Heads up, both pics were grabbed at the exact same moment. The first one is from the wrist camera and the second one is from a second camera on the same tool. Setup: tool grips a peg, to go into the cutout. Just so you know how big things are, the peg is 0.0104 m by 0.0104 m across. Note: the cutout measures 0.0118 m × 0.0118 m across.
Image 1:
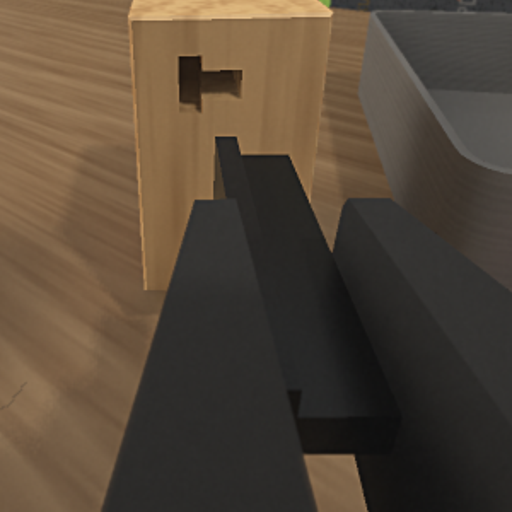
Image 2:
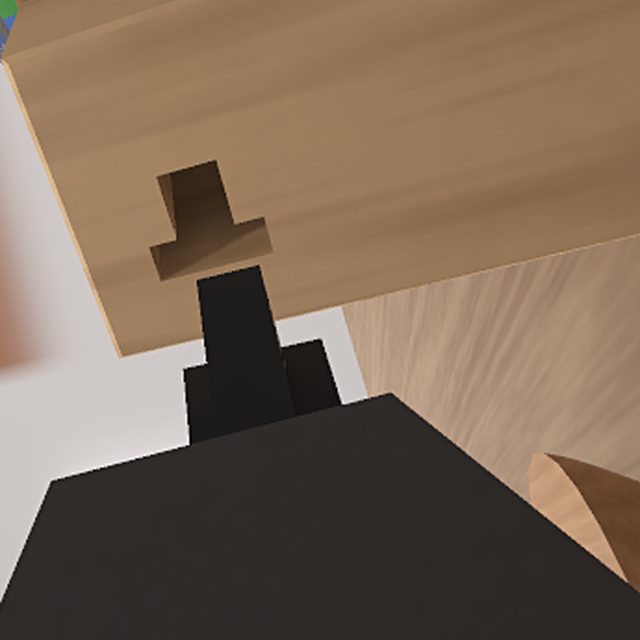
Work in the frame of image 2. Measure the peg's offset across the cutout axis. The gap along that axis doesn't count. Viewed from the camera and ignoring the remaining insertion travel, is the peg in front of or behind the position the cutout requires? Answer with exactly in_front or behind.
in_front

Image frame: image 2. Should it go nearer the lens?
No

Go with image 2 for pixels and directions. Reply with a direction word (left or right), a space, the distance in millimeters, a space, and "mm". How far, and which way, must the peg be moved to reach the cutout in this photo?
left 2 mm

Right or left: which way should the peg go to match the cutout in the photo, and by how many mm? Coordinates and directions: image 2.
Left, 2 mm

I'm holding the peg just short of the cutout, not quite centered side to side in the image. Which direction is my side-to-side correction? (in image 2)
Leftward.
